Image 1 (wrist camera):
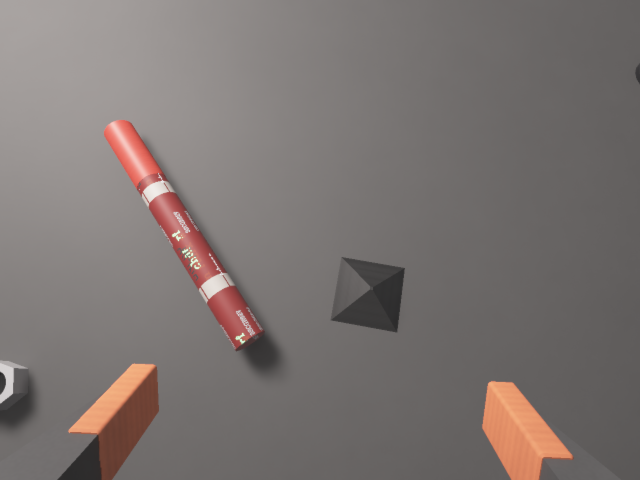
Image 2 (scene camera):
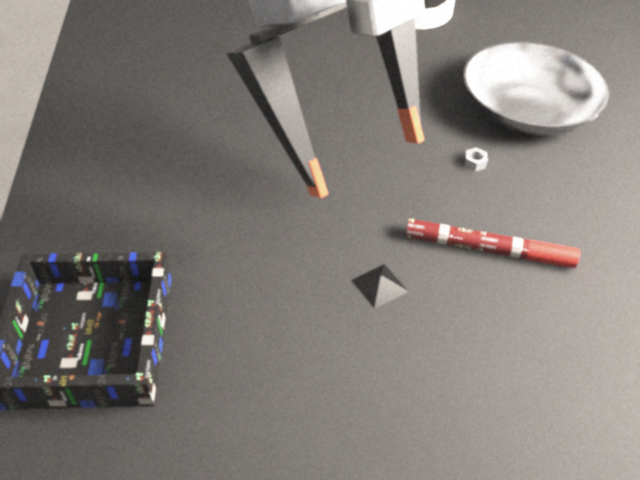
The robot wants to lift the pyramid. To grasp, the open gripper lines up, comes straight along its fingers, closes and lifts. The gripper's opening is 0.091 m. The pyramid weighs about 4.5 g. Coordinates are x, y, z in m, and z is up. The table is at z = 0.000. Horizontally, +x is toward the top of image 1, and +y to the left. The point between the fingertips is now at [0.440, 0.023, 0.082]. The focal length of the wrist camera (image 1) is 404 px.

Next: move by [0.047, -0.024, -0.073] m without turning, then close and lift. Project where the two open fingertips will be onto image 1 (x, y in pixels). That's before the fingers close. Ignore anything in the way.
[276, 282] and [463, 291]

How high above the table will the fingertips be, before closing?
0.009 m

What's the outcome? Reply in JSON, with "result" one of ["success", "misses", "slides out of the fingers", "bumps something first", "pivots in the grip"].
{"result": "slides out of the fingers"}
